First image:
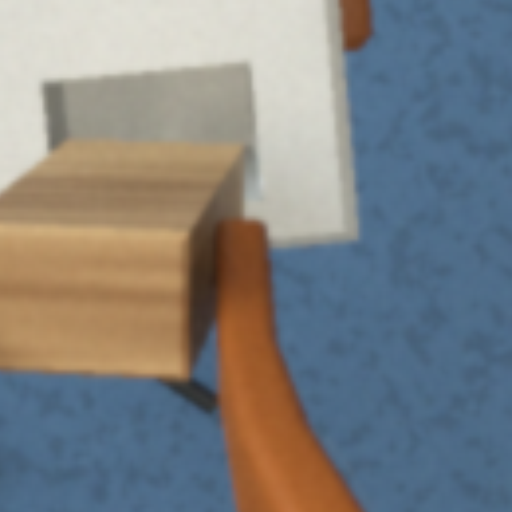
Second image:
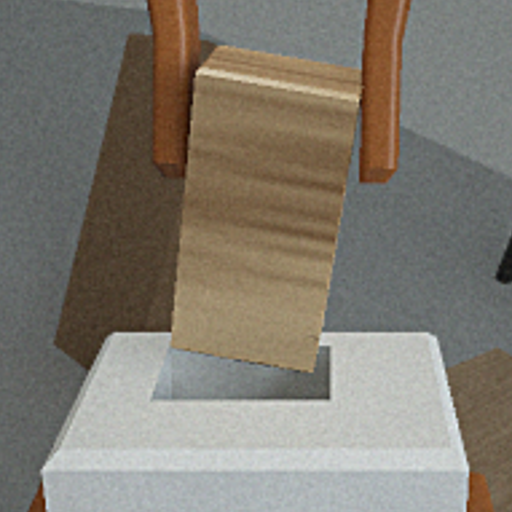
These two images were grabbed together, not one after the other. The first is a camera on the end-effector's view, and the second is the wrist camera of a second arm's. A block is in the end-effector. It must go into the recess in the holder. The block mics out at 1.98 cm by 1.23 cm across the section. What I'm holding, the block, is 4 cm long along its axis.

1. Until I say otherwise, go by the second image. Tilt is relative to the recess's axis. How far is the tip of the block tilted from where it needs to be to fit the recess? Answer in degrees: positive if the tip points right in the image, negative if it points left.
-7.9°

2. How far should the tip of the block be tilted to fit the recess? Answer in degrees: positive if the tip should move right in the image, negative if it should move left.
+7.9°

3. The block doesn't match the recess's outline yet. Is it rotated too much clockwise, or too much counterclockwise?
It's rotated too much clockwise.

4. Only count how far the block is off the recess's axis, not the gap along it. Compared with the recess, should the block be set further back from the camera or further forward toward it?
Further forward

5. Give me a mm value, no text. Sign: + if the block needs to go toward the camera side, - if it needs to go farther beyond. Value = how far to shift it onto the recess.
5.6

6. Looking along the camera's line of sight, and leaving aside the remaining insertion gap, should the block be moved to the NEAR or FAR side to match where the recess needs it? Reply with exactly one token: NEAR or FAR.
NEAR

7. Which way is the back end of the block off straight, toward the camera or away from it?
Toward the camera, by 6.8°.
